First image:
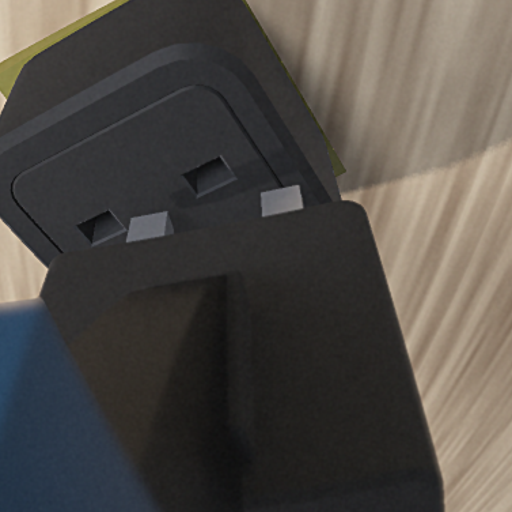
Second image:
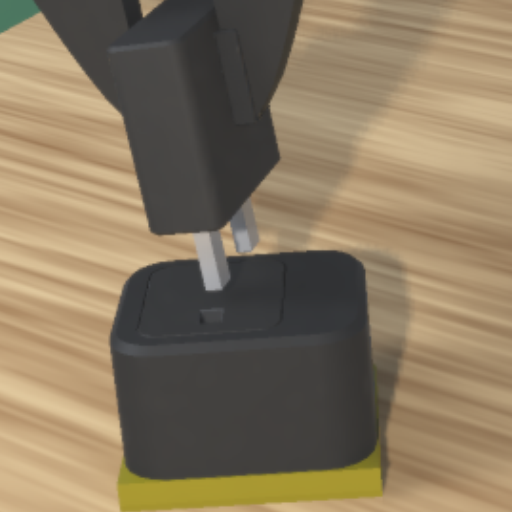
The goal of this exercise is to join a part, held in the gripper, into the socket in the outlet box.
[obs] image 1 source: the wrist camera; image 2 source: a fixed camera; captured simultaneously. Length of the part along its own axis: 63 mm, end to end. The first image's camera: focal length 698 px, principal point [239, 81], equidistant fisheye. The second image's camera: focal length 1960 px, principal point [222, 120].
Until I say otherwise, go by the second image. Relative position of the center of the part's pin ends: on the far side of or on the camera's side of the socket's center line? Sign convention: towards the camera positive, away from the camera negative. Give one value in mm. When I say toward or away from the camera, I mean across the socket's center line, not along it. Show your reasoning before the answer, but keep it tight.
The second image: tip at [234, 266], socket at [213, 296]
The first image: tip at [216, 210], socket at [152, 203]
Let g be the gap along the axis, d the offset away from the second image's camera, and s the offset to the right in the second image
s ≈ 5.6 mm
In the second image it looks 6.5 mm out along the axis: 0.92 g + 0.39 d = 6.5
In the first image it looks 0.3 mm out along the axis: 0.62 g - 0.52 d + 0.58 s = 0.3
Solving: g = 3.1 mm, d = 9.4 mm
So: -9.4

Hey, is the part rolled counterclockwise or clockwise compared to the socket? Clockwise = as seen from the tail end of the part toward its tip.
Clockwise

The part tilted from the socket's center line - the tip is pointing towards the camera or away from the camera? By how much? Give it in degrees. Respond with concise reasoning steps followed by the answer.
If it were straight, the part would be seen about 68° from end-on
It's seen about 69° from end-on
Its tail end leans 69 - 68 = 1° away from the camera, so its tip points towards the camera
So: Towards, 1°

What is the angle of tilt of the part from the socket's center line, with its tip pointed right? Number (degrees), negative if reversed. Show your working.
Tip at [234, 266]
50 mm back along its center line: [188, 68]
If it were straight, that would be at [212, 65]
The difference has a component of 24.1 px left
At about 4.34 px/mm, that's 24.1 / 4.34 = 5.6 mm
Its tail end leans asin(5.6 / 50) = 6° that way, so its tip points right
So: 6
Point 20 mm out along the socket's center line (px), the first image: [146, 288]
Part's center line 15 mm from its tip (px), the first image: [214, 266]
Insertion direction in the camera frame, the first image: [-0.06, -0.48, 0.88]
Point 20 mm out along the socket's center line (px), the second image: [204, 216]
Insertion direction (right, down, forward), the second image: [0.10, 0.95, 0.31]
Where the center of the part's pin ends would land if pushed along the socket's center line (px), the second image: [235, 278]
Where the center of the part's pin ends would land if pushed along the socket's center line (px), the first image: [216, 198]

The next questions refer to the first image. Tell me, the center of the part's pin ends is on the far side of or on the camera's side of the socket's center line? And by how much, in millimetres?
Camera's side, 1.3 mm

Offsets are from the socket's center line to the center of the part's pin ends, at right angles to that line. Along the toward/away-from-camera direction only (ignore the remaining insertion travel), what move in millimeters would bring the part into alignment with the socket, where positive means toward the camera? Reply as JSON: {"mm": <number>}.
{"mm": -1.3}
